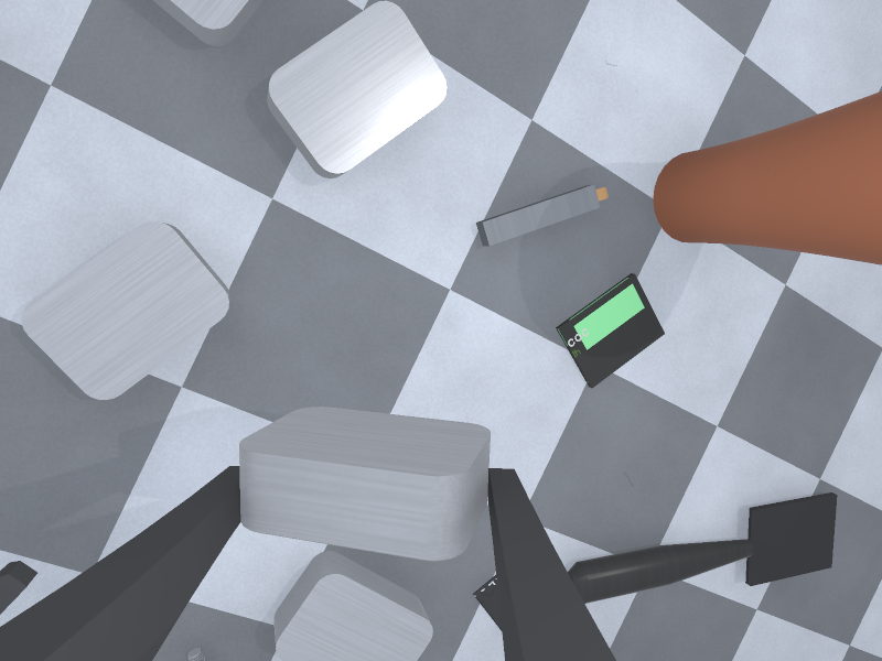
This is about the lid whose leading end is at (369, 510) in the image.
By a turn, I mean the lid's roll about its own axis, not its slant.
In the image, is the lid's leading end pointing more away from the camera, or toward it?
away
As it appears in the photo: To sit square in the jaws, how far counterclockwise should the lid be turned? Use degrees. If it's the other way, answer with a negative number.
14
